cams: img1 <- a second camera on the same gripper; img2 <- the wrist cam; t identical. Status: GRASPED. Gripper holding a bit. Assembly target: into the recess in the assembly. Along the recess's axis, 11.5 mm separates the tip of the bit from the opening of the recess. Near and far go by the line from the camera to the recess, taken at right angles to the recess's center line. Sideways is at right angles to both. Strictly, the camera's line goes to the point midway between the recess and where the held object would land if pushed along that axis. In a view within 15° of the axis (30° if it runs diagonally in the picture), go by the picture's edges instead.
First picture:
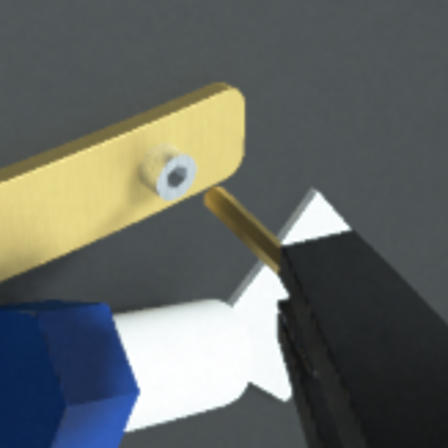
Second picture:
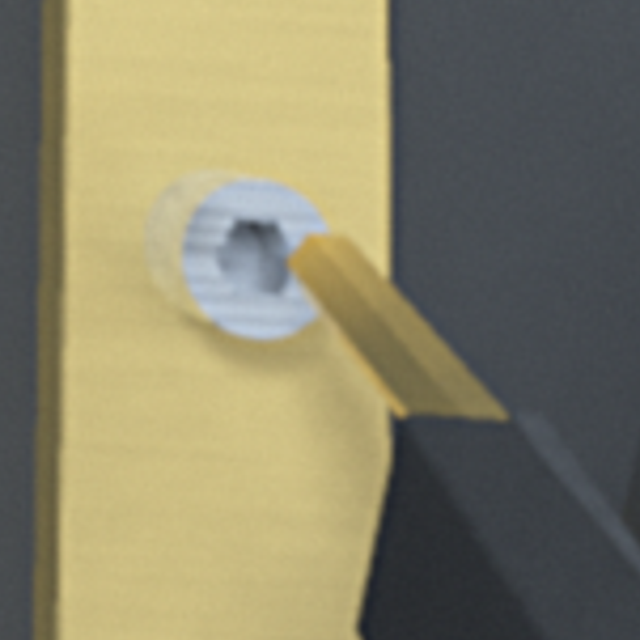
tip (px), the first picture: (213, 195)
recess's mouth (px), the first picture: (176, 178)
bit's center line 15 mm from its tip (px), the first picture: (245, 225)
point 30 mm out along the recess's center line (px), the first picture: (267, 239)
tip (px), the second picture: (323, 263)
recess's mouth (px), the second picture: (258, 258)
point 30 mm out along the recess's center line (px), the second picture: (474, 328)
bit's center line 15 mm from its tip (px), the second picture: (402, 358)
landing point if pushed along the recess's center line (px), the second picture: (250, 241)
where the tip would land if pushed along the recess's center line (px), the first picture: (181, 173)
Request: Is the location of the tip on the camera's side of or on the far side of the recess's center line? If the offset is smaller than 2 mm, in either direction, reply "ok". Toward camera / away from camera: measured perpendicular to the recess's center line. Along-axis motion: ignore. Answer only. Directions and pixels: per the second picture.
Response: ok
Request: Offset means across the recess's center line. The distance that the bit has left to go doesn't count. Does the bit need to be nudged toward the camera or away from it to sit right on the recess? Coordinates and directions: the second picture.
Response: Away from it
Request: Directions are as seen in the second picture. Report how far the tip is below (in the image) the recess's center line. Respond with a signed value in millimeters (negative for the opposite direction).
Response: -1.0
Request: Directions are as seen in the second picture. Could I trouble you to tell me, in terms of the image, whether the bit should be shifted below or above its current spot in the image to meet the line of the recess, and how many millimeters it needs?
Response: Below, 1.0 mm
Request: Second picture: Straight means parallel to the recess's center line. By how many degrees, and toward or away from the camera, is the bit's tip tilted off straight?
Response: 3 degrees, away from the camera.
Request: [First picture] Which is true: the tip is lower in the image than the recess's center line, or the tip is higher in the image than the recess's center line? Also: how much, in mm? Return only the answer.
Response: 1.3 mm higher
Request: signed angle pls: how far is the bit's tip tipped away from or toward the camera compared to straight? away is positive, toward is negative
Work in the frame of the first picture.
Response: +15°
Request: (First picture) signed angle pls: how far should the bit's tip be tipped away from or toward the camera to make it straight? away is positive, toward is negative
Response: -15°
